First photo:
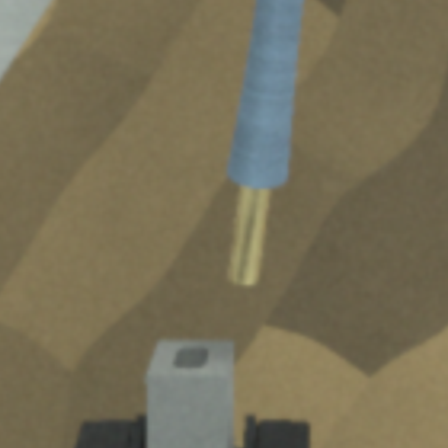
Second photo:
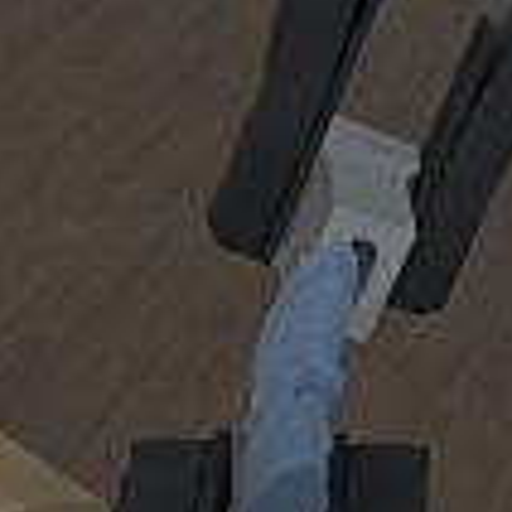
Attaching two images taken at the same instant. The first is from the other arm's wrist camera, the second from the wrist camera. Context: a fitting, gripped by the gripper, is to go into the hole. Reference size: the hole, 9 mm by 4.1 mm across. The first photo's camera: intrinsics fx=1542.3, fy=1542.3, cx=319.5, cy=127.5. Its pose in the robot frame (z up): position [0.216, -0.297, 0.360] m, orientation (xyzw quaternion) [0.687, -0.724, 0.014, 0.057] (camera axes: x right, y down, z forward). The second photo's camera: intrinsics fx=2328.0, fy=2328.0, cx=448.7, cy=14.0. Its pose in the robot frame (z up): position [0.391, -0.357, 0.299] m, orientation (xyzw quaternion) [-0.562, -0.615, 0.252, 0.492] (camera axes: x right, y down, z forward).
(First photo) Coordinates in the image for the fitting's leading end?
(243, 276)

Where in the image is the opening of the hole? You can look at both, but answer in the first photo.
(191, 357)

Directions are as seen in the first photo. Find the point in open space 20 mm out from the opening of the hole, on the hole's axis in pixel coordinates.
(189, 198)

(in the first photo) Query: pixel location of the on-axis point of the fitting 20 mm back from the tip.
(265, 111)

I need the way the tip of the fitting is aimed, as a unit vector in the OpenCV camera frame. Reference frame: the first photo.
[-0.13, 0.98, 0.14]

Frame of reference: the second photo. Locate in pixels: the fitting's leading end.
(314, 270)

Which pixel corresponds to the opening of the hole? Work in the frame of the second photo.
(350, 274)

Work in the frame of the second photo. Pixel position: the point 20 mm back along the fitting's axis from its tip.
(299, 357)

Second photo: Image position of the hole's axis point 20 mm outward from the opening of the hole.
(364, 363)

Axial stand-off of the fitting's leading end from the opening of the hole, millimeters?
11.4 mm

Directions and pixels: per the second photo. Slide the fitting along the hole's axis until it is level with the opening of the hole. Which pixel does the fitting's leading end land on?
(308, 223)

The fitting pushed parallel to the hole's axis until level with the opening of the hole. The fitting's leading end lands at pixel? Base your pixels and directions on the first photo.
(244, 367)

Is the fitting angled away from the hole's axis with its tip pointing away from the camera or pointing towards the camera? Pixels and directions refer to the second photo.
away

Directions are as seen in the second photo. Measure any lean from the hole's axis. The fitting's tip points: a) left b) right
b

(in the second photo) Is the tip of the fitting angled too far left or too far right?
Too far right

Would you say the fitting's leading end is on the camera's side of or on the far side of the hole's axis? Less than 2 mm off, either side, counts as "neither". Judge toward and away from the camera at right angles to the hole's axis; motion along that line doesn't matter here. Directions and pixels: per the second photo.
camera's side

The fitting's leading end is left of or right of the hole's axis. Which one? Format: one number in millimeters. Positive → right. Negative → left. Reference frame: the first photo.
6.5

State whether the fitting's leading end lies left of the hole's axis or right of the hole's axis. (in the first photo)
right
